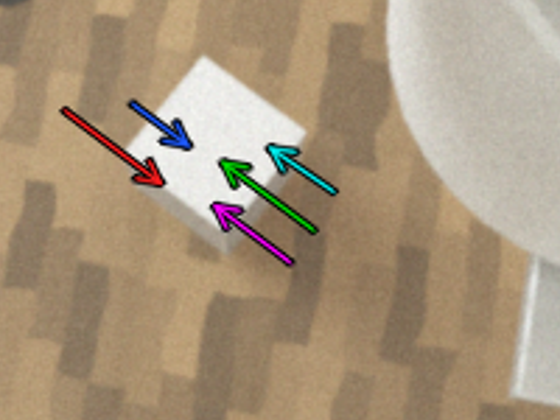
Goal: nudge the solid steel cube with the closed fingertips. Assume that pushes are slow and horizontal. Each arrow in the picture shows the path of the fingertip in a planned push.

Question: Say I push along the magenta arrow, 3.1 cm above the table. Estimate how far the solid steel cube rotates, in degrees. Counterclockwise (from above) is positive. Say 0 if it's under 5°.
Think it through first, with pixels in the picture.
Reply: The push goes from (290, 262) to (215, 206).
In the picture, it goes mostly left.
The center of mass is at (216, 160). Projected to the push's height, it's at (215, 153).
The push's line passes below the center of mass.
Pushing left, below the center of mass, turns it clockwise.
Answer: -16
